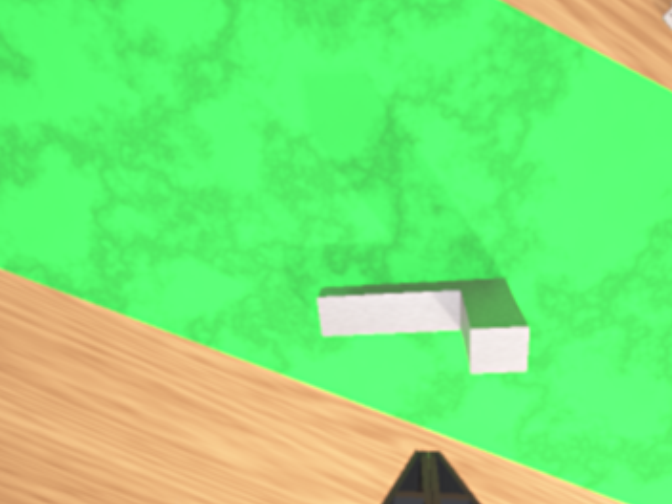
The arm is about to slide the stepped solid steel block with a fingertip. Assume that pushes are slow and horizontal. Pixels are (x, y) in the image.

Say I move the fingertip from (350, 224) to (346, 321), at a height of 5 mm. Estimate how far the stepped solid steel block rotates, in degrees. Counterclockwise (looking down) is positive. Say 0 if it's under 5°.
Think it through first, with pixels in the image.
In the image, it goes mostly down.
The center of mass is at (445, 315). Projected to the push's height, it's at (443, 303).
The push's line passes left of the center of mass.
Pushing down, left of the center of mass, turns it counterclockwise.
Answer: 24
